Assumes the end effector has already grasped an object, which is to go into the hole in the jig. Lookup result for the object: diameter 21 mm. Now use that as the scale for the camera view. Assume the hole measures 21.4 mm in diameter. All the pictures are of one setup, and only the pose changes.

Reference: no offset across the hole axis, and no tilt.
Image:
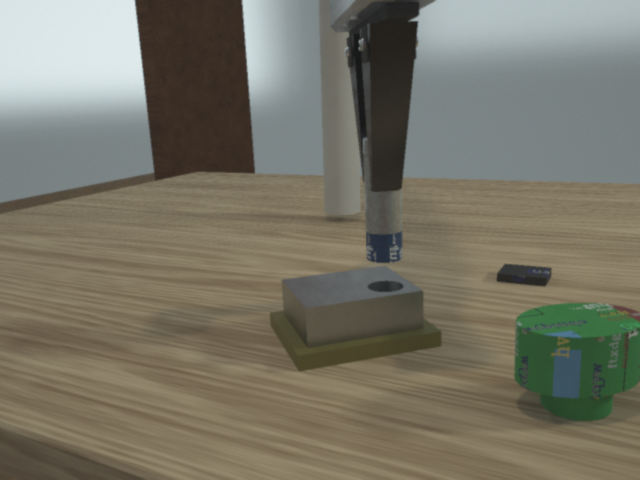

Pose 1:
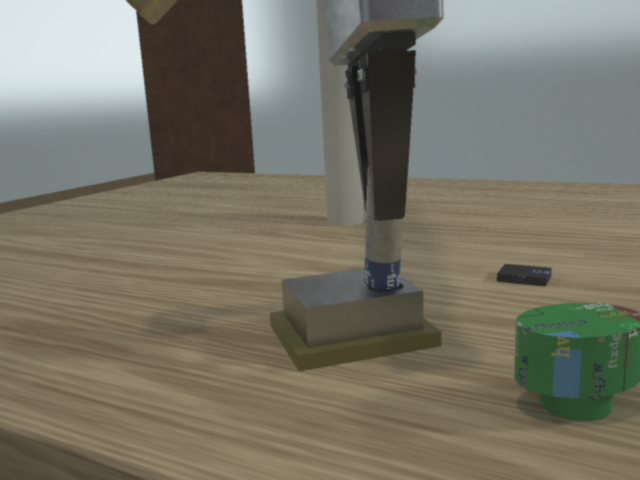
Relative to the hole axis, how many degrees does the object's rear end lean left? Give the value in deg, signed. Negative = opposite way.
-4
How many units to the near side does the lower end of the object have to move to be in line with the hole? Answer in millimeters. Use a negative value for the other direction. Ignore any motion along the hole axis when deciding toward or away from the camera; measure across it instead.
+3.3
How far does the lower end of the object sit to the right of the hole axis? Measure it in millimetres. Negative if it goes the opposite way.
-2.1

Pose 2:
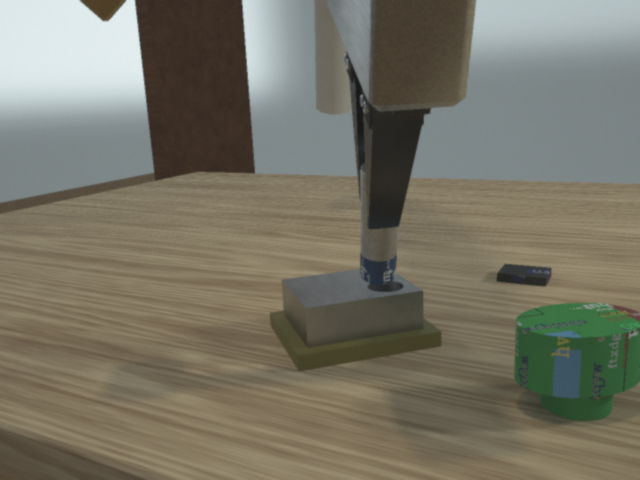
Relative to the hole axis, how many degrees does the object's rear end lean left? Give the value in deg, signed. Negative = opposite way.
-3
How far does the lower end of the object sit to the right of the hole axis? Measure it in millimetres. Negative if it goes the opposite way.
-4.1

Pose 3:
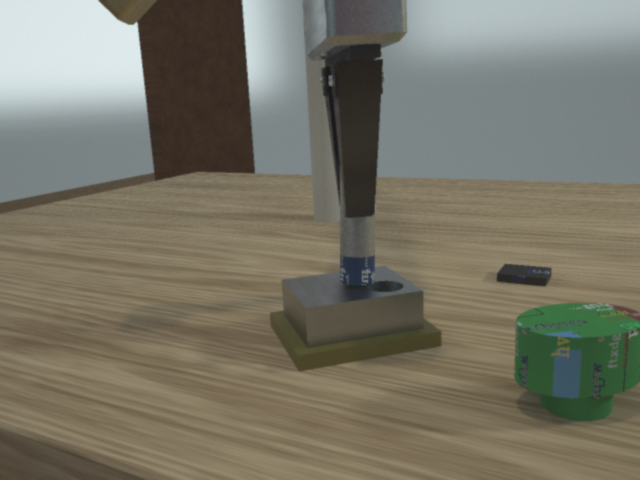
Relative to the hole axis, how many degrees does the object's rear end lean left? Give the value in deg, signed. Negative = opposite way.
-2
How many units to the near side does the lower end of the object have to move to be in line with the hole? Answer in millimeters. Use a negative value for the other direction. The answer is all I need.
+6.8
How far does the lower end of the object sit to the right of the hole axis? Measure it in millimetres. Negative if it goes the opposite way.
-16.6

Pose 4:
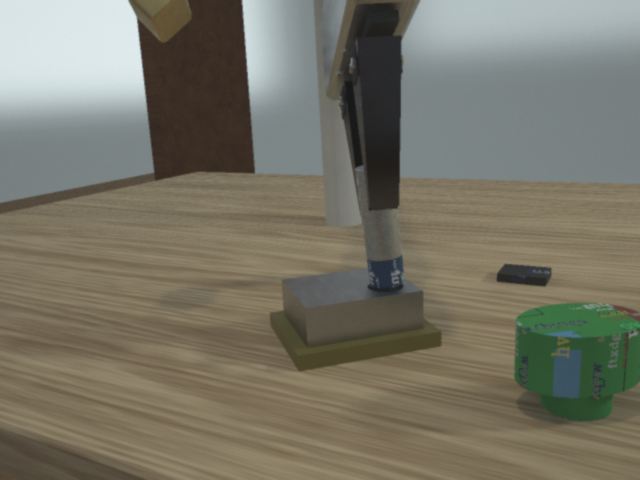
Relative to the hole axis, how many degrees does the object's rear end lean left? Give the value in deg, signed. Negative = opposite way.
+5
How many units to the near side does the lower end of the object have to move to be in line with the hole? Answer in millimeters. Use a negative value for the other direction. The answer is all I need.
+4.3
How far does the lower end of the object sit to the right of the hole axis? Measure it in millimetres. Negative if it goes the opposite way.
+1.3

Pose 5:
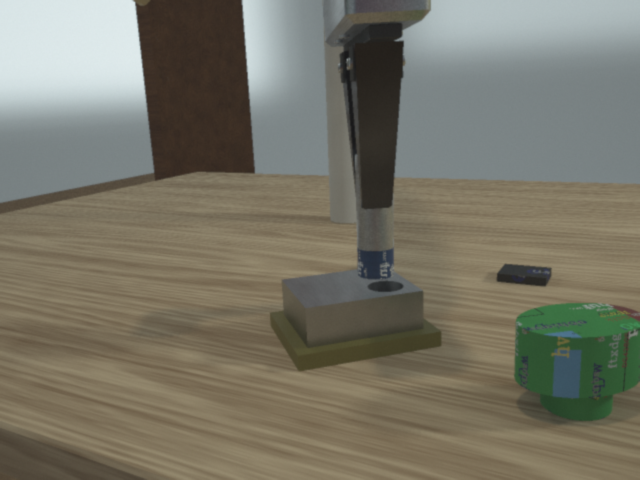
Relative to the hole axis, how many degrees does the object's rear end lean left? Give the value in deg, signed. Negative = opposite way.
-1
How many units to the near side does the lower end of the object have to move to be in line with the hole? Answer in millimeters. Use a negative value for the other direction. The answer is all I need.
-3.2
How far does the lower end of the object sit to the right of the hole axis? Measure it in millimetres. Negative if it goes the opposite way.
-5.3

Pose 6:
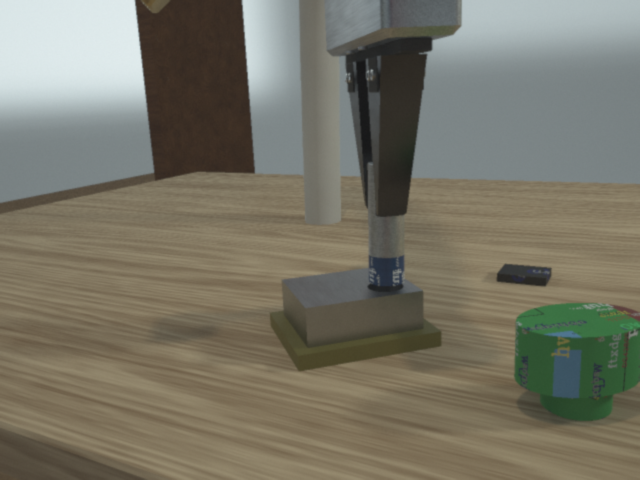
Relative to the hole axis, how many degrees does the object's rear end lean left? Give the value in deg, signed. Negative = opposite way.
-1
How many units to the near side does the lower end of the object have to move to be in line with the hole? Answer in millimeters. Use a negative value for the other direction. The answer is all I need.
+2.0
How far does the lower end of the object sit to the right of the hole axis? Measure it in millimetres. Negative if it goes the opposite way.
+0.7

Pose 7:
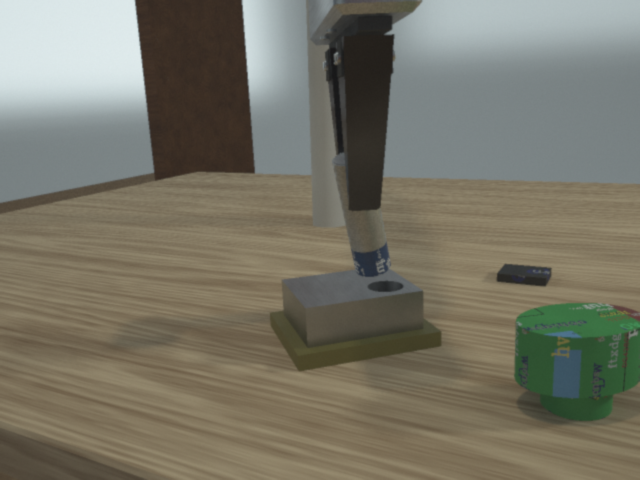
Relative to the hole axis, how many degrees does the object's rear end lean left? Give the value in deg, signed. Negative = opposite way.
+8
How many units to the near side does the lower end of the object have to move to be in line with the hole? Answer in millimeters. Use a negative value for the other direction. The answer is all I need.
-0.8
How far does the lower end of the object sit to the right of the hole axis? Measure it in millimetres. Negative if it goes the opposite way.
-6.8
